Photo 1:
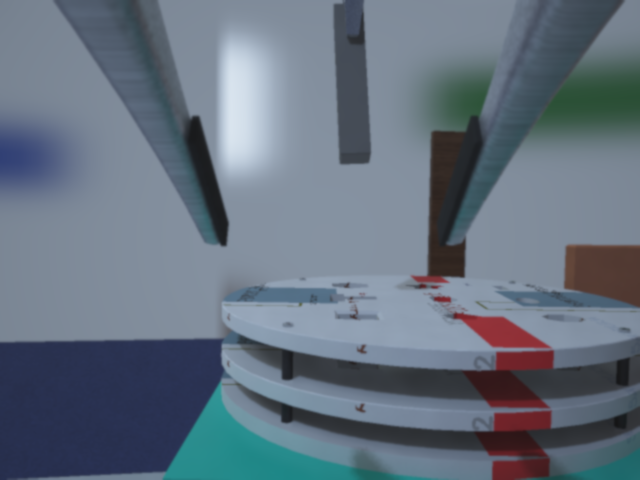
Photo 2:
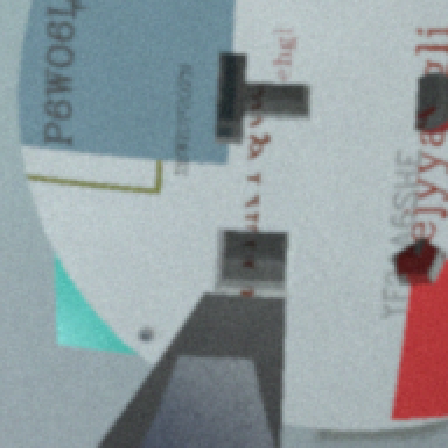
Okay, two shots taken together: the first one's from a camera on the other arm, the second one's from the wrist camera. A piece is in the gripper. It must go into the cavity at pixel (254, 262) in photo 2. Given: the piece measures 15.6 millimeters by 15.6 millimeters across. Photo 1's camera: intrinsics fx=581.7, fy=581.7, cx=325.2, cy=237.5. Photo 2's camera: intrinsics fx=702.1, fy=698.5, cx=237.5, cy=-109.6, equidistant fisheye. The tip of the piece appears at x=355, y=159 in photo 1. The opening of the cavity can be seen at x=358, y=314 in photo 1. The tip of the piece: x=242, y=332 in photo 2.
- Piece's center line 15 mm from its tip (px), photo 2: x=237, y=352
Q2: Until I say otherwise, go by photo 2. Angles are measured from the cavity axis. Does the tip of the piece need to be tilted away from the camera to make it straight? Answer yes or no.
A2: no
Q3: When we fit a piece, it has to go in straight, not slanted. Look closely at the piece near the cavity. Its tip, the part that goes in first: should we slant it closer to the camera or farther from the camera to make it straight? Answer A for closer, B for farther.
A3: A
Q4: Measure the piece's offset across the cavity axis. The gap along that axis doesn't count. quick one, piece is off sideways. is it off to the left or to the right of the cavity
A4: to the left
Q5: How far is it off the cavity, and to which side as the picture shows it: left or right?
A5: 2.0 mm to the left
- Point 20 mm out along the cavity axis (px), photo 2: x=253, y=290
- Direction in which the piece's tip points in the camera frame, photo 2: [0.07, 0.37, 0.93]
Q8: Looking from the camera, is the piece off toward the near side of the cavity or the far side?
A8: Near side
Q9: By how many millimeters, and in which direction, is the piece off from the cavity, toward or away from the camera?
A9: 18.4 mm toward the camera
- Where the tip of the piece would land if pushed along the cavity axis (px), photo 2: x=250, y=207
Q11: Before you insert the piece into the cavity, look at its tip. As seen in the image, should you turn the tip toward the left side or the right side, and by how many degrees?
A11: The left side, 3 degrees
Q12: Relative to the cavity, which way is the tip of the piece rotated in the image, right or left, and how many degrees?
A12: Right, 3 degrees
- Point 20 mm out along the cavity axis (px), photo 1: x=359, y=273
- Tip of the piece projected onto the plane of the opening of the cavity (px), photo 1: x=352, y=308
